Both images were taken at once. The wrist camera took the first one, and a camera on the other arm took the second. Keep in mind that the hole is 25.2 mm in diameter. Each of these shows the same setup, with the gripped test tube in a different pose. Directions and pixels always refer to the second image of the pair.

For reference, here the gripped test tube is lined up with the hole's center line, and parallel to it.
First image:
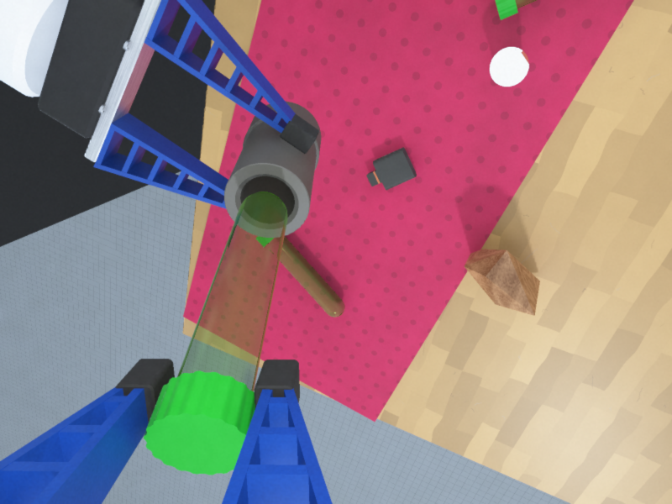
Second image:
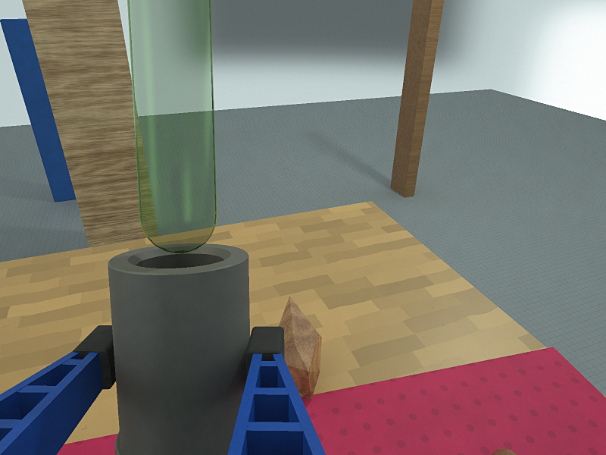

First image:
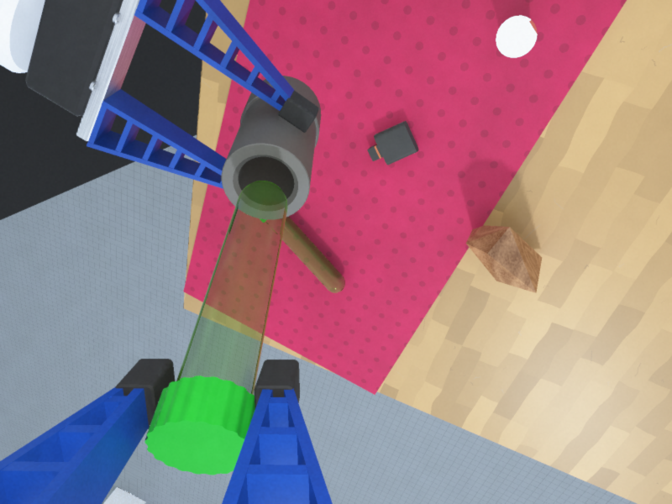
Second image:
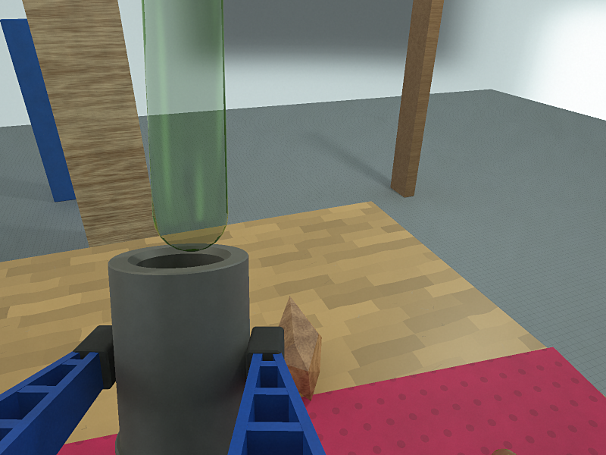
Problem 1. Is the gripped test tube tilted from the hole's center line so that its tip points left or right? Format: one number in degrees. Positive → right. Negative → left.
0
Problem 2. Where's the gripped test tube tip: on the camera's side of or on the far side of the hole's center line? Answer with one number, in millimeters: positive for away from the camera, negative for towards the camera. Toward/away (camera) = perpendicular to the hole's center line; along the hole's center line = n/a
1.1
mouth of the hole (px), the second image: (181,256)
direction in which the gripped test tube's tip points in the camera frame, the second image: [0.00, 0.99, 0.16]
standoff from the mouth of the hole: 1.3 mm
